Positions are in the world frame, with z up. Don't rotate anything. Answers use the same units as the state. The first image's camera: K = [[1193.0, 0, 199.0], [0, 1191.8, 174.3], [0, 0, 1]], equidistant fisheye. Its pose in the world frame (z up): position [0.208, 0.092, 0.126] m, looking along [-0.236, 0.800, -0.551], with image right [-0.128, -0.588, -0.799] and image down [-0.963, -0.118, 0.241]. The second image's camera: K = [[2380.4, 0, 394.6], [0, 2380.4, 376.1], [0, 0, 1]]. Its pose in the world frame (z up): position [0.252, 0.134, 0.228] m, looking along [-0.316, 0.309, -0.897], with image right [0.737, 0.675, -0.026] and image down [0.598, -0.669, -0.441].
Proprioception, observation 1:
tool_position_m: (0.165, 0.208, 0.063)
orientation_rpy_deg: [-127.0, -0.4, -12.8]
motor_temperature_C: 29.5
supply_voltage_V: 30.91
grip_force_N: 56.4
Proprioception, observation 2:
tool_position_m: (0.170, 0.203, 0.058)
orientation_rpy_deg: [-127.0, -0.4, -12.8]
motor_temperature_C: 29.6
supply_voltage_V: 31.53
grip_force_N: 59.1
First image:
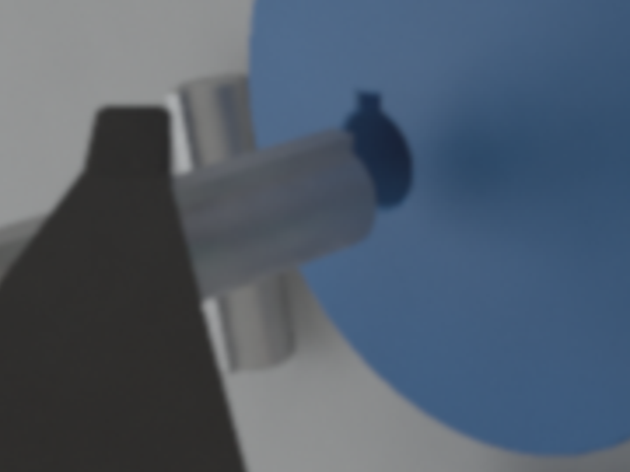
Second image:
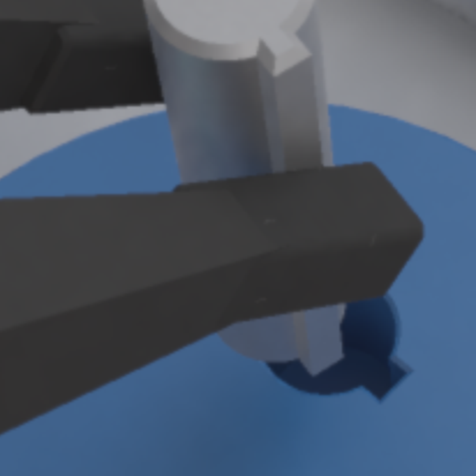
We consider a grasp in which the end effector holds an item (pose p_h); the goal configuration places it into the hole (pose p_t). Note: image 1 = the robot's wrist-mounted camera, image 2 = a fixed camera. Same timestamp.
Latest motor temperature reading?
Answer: 29.6 C
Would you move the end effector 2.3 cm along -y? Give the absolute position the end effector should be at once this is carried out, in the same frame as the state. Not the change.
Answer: (0.170, 0.180, 0.058)
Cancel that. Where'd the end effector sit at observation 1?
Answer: (0.165, 0.208, 0.063)
